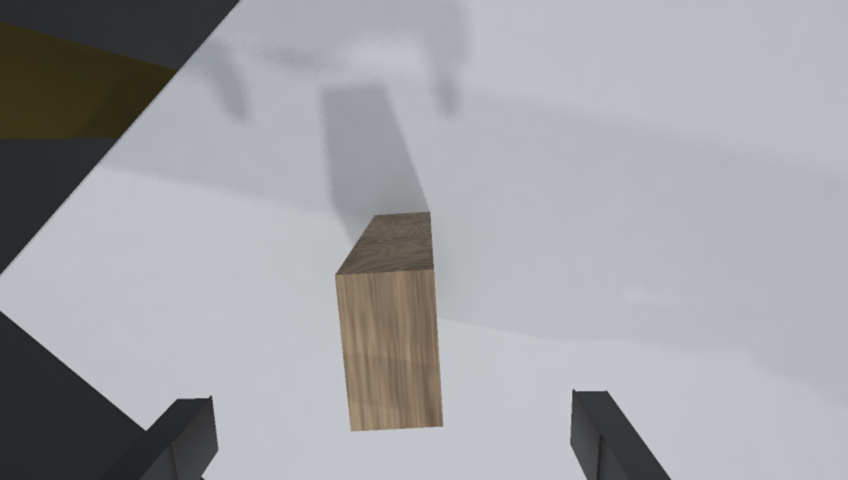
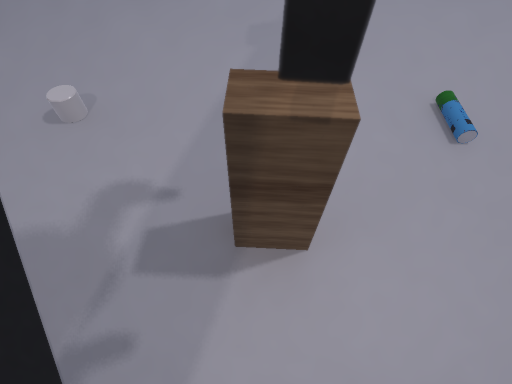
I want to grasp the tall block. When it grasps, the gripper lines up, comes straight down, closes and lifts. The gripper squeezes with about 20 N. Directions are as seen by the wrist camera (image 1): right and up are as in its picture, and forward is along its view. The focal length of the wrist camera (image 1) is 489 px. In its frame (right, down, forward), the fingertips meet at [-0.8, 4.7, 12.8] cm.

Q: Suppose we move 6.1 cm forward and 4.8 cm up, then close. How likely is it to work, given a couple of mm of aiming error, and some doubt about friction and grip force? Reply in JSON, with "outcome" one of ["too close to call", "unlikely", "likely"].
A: {"outcome": "too close to call"}
